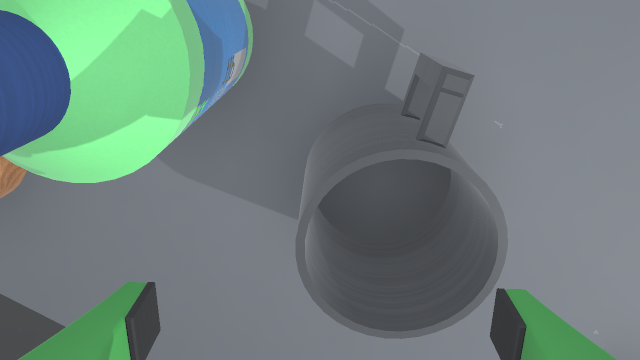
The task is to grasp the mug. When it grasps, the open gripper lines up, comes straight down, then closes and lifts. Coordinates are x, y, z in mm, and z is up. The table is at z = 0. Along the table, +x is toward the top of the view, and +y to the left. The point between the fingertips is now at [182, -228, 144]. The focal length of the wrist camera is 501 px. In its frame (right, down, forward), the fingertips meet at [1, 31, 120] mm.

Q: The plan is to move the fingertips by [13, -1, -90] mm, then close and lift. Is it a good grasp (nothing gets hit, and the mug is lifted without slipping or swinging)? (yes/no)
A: no

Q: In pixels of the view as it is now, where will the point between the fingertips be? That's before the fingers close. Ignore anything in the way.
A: [329, 150]

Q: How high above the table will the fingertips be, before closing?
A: 54 mm
